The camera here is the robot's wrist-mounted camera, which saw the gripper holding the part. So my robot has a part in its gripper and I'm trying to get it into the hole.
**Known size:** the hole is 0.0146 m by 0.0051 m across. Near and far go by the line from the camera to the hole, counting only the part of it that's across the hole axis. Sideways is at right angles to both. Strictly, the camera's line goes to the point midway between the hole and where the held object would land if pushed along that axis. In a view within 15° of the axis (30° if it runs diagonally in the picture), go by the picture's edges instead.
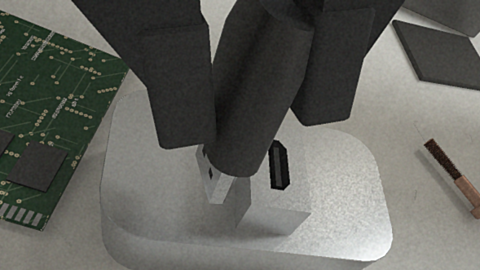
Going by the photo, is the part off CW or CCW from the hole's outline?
It's off 9.7° CCW.
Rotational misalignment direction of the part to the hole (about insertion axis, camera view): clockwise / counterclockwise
counterclockwise
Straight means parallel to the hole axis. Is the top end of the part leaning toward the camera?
No
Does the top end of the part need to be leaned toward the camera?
Yes
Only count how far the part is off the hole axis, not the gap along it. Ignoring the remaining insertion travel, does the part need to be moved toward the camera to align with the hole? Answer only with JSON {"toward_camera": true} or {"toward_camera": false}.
{"toward_camera": false}
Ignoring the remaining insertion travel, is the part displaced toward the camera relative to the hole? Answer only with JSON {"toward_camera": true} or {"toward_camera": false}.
{"toward_camera": true}
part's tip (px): (211, 179)
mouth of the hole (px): (278, 164)
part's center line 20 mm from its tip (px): (246, 91)
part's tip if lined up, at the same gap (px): (283, 157)
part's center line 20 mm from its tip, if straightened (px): (241, 108)
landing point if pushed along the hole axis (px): (208, 186)
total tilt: 14.3°
